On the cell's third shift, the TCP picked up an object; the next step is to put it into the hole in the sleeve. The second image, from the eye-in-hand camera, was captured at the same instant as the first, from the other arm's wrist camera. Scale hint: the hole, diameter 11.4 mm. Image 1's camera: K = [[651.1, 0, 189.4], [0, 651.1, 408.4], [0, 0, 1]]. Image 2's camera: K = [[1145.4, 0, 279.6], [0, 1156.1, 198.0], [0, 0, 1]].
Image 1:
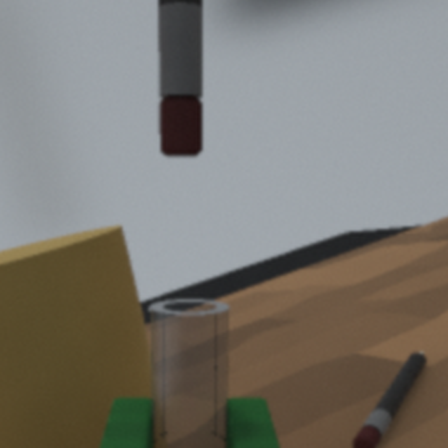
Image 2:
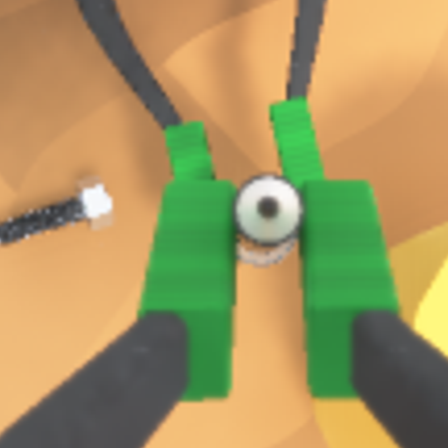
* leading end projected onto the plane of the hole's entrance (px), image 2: (268, 227)
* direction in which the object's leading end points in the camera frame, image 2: [-0.01, 0.04, 1.00]
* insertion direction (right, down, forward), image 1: [0.00, 0.94, 0.34]

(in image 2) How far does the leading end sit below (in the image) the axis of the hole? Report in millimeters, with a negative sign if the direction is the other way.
0.0
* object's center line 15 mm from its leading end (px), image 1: (180, 69)
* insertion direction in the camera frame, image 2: [-0.01, 0.04, 1.00]
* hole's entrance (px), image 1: (189, 306)
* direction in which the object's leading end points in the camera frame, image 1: [0.00, 0.94, 0.34]
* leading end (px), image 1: (181, 156)
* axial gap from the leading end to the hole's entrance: 29.2 mm

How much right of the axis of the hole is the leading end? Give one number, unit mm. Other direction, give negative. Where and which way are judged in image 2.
1.7

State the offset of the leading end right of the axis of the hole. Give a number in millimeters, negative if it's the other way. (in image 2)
1.7
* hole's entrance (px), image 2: (260, 227)
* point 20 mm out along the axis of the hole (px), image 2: (259, 225)
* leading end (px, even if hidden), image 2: (268, 224)
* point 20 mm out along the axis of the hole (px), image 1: (189, 205)
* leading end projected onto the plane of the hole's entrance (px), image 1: (181, 306)

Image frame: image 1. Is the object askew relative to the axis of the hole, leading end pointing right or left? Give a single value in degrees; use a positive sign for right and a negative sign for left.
0
